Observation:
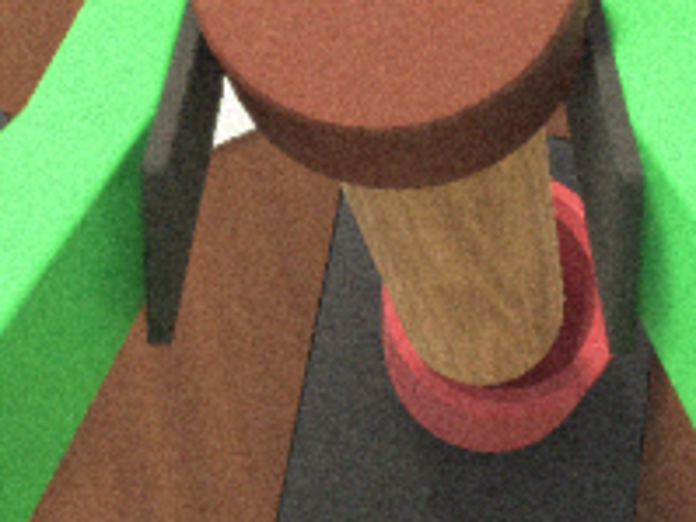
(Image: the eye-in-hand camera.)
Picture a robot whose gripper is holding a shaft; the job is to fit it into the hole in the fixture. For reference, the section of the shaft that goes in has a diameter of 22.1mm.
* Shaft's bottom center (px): (480, 298)
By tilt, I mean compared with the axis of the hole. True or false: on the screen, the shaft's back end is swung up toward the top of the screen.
True
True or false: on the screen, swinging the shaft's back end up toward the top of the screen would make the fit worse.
True
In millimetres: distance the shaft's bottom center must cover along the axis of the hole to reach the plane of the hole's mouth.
Unclear when looking along the axis: roughly 0 to 12 mm. A side view would settle it.
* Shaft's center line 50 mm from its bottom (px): (448, 177)
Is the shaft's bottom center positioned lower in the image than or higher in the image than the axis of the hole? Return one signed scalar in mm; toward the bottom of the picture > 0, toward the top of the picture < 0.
2.7
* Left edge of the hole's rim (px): (411, 289)
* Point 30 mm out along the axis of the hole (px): (519, 244)
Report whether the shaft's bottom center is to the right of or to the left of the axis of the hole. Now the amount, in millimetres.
Left, 3.8 mm
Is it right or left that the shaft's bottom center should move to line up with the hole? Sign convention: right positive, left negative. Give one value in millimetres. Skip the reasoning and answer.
3.8
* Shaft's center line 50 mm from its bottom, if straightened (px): (503, 216)
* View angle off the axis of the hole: 11°
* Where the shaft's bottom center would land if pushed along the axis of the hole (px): (477, 309)
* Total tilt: 8°
